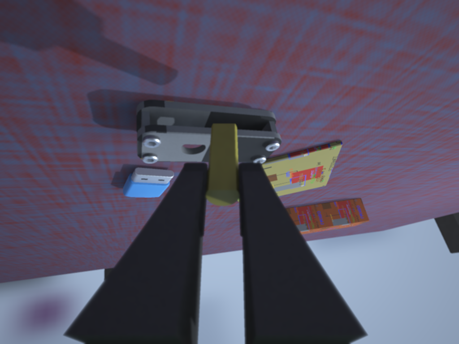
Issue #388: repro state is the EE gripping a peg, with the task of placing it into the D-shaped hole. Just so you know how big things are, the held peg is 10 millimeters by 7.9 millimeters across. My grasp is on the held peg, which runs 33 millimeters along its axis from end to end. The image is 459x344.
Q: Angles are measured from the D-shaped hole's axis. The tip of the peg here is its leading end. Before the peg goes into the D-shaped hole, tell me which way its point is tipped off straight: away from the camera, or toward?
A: Away
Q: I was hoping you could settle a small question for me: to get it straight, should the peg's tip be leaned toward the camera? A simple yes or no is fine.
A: Yes
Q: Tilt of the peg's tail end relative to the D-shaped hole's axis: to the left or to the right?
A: Left
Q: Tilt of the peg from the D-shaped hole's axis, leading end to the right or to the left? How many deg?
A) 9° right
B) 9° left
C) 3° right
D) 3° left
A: A
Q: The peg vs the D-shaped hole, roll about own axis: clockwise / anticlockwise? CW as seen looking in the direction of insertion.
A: Anticlockwise
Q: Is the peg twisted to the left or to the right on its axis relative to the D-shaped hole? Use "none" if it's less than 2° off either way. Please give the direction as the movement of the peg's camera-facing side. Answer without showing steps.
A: Left
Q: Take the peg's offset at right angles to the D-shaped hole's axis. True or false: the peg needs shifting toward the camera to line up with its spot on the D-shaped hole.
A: False
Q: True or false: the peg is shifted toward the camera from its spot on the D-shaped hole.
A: True
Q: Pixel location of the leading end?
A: [224, 129]
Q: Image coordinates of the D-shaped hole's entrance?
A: [193, 148]
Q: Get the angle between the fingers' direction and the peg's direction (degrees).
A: 0°
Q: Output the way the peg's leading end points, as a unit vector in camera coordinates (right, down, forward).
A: [0.00, -0.74, 0.67]
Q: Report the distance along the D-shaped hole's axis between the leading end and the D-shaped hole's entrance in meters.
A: 0.003 m
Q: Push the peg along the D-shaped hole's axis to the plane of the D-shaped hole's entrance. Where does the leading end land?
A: [222, 122]
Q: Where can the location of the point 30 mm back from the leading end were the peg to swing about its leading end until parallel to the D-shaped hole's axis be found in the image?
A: [237, 203]
